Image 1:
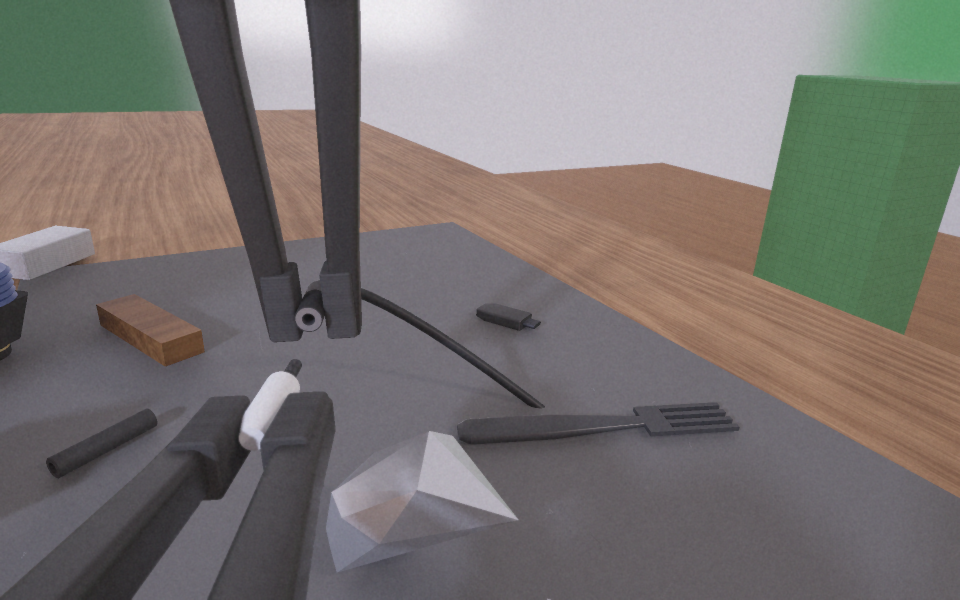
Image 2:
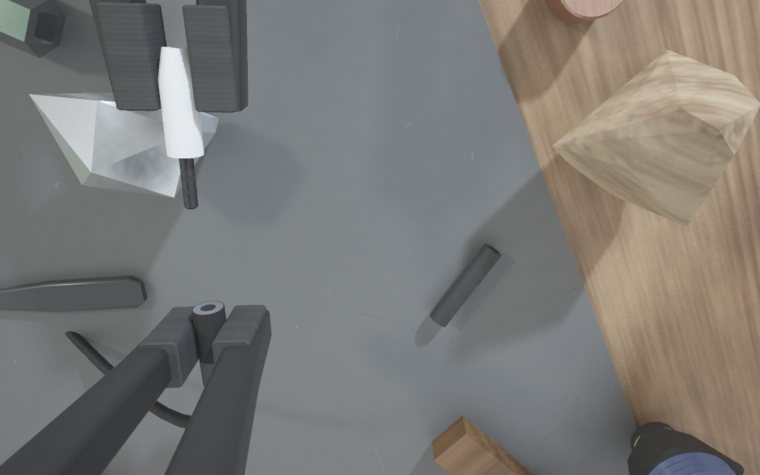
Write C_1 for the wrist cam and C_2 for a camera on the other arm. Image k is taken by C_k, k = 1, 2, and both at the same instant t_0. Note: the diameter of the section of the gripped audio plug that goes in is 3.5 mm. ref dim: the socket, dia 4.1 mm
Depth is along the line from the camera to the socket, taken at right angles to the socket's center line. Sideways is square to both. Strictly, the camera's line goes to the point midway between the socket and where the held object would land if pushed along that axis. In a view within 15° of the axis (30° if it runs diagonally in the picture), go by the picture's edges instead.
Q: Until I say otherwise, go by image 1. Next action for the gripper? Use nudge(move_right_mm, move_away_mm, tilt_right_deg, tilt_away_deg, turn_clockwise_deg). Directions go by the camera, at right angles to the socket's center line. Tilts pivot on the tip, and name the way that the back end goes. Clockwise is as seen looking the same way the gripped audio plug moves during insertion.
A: nudge(-1.4, -0.6, 4, 1, 0)
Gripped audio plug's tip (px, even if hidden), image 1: (296, 364)
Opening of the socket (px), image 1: (308, 319)
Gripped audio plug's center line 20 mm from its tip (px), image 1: (276, 398)
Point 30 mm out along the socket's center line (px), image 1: (290, 363)
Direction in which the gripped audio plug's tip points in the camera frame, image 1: [-0.04, -0.32, 0.95]
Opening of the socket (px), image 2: (208, 307)
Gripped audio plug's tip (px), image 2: (191, 207)
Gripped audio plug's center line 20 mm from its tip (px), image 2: (183, 130)
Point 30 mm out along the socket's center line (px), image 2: (193, 202)
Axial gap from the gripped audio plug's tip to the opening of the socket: 28.3 mm
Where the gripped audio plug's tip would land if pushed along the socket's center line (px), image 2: (205, 306)
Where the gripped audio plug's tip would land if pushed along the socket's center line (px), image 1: (312, 322)
